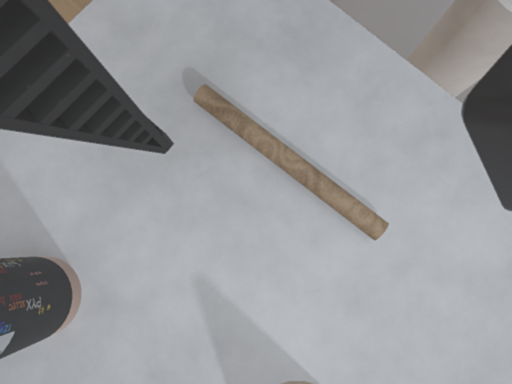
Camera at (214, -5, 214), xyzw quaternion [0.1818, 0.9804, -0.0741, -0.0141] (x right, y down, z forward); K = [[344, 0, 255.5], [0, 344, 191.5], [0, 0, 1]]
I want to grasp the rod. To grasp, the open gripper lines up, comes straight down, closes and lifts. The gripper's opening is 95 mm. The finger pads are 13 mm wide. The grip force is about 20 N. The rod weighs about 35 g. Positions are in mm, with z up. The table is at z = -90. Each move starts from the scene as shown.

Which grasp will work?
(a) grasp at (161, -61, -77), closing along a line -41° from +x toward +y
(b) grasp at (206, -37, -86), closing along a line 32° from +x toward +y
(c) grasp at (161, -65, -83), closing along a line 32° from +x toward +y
(c)

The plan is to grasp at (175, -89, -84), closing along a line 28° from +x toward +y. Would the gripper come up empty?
No.

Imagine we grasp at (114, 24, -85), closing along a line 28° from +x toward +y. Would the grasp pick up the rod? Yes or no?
Yes

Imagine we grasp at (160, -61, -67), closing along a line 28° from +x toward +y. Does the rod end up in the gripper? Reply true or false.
false

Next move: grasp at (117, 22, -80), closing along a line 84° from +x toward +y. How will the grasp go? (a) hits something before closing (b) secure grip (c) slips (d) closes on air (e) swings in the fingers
c

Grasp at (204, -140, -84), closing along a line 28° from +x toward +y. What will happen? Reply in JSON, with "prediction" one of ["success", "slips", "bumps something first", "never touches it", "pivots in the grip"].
{"prediction": "success"}

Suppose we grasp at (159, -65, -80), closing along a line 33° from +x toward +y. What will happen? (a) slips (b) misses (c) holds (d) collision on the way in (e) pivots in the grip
c

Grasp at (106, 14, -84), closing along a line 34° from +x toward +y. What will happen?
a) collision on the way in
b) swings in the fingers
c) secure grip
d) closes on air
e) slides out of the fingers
c
